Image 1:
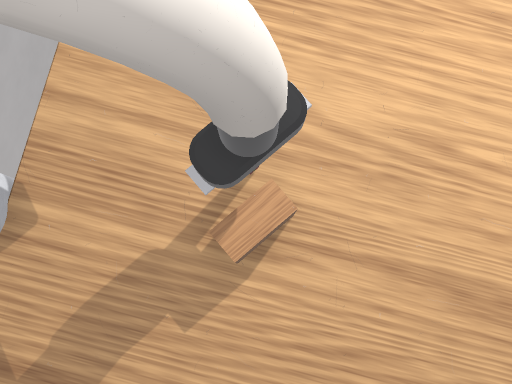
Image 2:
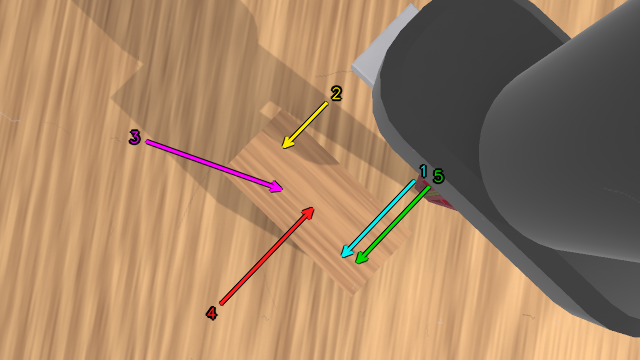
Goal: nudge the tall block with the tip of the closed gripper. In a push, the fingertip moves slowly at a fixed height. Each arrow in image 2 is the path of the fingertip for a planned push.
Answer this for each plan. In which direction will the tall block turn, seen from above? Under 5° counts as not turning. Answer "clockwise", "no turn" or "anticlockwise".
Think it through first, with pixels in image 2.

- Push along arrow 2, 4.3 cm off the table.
Center of mass: (316, 203)
Path: (326, 103) to (284, 146)
Looking along the push, its line passes 2.7 cm right of the center of mass.
Pushing on the right turns it counterclockwise.
Answer: anticlockwise
